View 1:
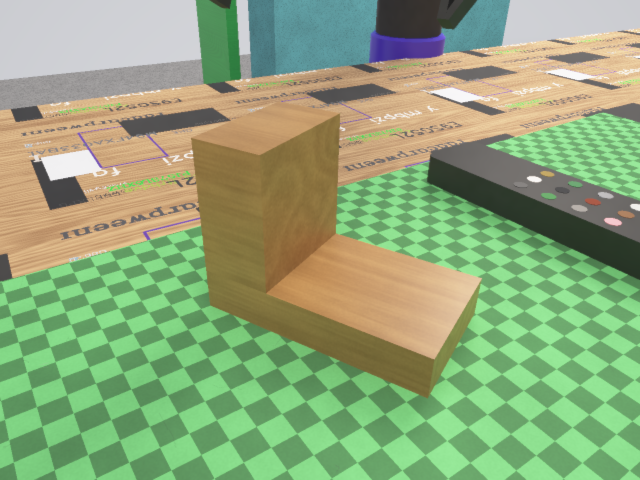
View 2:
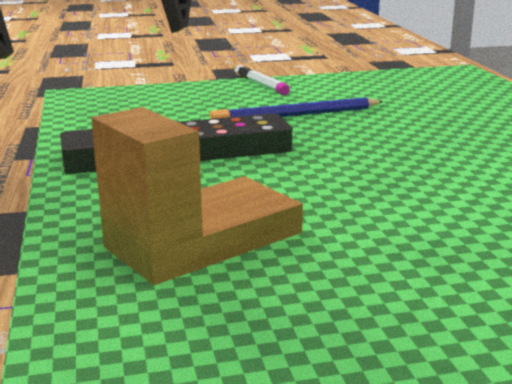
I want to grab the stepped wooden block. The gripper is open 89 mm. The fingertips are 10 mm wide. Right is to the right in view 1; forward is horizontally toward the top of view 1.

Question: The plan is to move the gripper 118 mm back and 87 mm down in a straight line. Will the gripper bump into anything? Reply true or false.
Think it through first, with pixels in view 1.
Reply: Path of the gripper's tip: (321, 13) to (318, 437)
Height above the table: 101 mm to 14 mm
After 76 mm, a finger hits the stepped wooden block at (195, 167).
Answer: true
